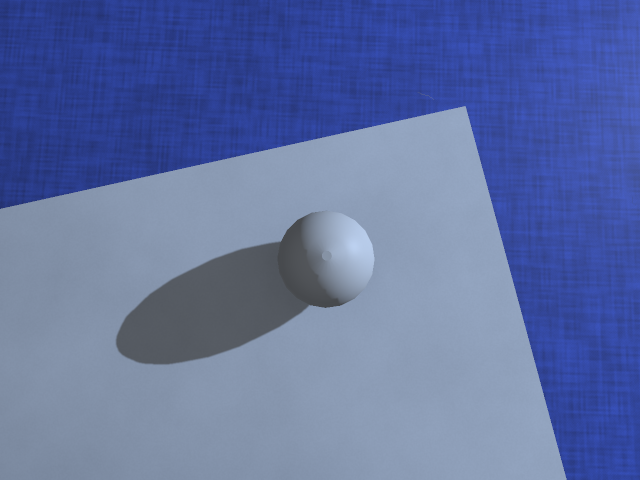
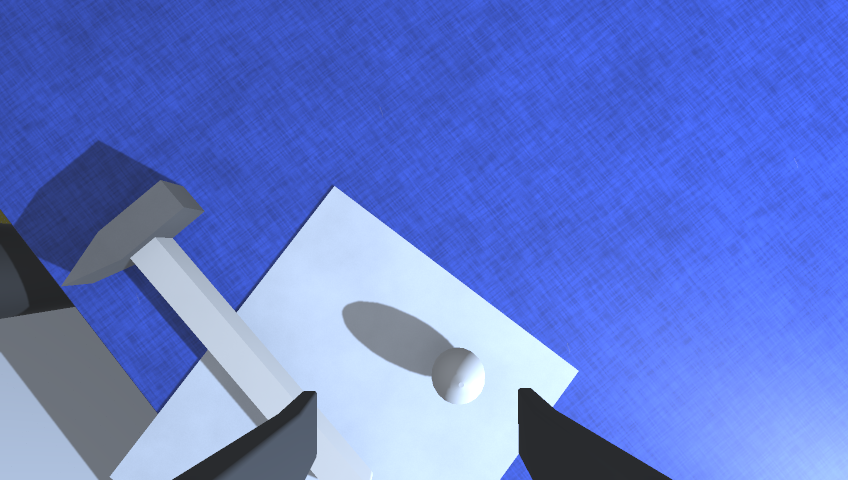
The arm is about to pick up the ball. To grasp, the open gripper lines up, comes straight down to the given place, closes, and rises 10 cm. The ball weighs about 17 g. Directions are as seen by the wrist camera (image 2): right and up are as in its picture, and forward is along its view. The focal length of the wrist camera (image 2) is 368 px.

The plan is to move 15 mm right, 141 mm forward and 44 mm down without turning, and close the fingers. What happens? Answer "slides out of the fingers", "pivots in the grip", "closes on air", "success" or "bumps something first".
success
